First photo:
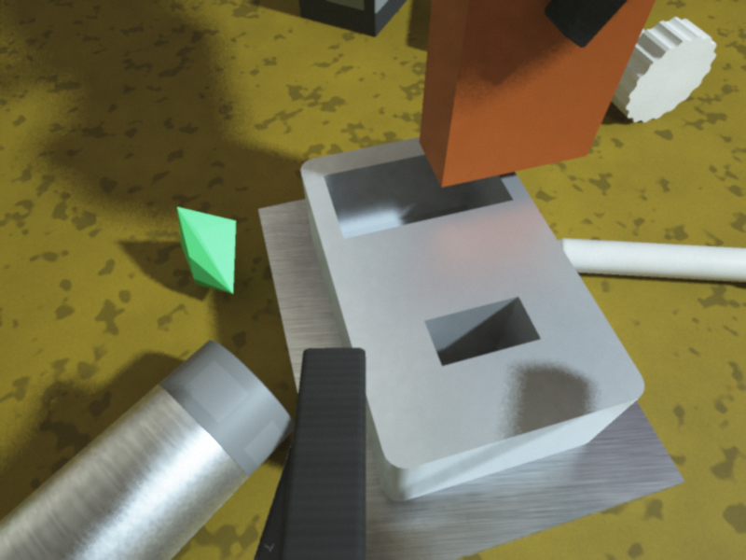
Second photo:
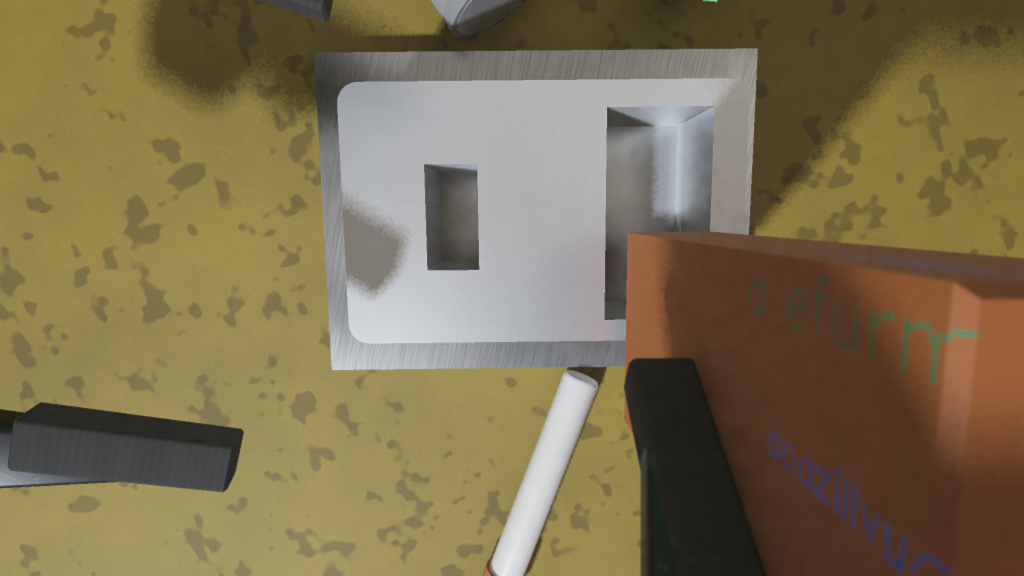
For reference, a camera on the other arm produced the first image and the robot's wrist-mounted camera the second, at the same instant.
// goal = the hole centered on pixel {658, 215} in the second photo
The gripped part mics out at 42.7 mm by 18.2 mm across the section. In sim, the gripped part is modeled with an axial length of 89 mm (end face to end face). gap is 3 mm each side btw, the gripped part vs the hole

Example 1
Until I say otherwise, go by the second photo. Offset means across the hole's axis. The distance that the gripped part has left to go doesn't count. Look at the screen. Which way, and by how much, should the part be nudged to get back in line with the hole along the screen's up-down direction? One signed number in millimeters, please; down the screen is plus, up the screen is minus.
-23.2 mm

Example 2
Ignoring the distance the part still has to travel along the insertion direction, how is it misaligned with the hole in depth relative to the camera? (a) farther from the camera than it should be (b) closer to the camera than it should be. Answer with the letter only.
a

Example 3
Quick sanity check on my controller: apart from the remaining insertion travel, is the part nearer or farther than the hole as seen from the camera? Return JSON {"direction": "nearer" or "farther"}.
{"direction": "farther"}

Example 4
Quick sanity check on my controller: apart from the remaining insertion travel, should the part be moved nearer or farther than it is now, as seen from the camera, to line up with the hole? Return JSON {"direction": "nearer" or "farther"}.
{"direction": "nearer"}
